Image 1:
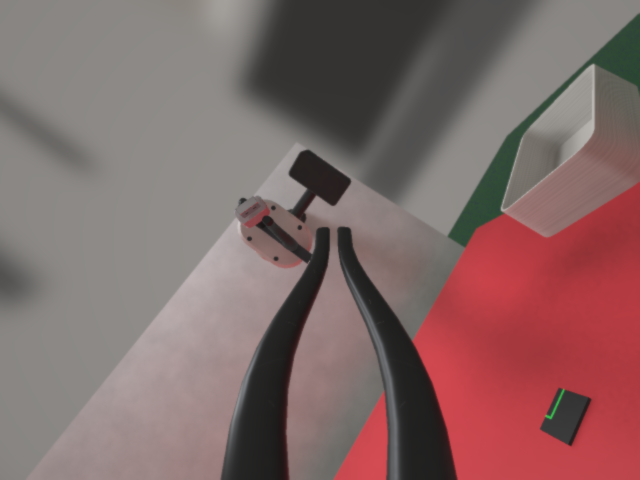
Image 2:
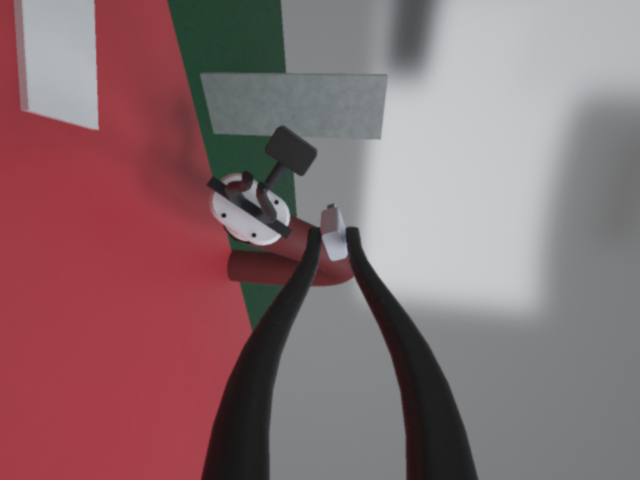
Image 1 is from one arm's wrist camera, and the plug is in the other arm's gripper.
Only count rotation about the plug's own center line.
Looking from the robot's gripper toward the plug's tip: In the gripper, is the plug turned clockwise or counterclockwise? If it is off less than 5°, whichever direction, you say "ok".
Counterclockwise
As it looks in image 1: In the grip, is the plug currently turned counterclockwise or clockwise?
Clockwise
